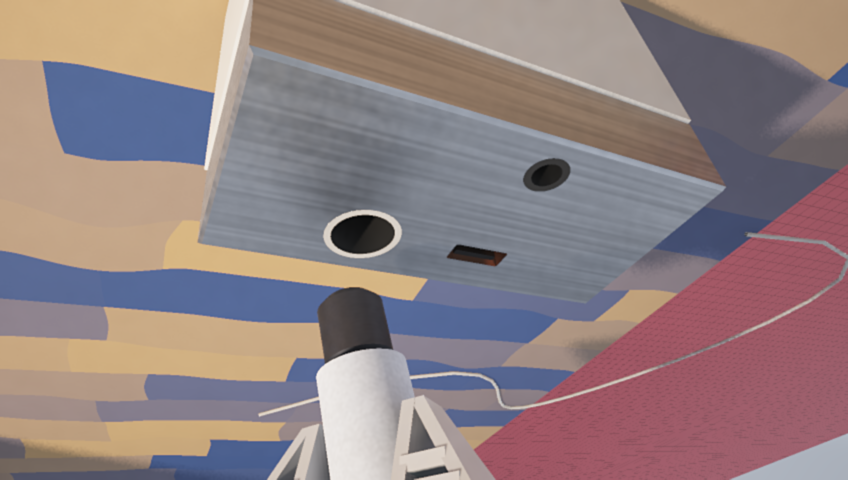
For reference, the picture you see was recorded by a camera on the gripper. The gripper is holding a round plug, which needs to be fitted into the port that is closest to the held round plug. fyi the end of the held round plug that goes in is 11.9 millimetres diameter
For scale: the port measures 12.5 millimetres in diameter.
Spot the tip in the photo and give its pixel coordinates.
(348, 299)
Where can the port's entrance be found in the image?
(362, 235)
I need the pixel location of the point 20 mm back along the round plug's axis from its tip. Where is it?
(368, 403)
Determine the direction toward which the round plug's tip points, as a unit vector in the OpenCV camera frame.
[-0.23, -0.80, 0.56]
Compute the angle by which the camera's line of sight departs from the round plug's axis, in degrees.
60.1
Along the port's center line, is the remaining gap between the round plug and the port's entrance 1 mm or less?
No
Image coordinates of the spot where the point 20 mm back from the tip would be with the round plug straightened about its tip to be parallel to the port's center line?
(354, 404)
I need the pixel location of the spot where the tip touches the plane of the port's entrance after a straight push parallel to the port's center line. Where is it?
(345, 243)
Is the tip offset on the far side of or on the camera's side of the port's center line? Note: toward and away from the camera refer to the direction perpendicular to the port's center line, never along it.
Far side
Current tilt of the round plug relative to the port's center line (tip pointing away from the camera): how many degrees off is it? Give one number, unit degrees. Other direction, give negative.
-1.5
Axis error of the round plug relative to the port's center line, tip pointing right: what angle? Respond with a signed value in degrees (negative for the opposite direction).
-6.4
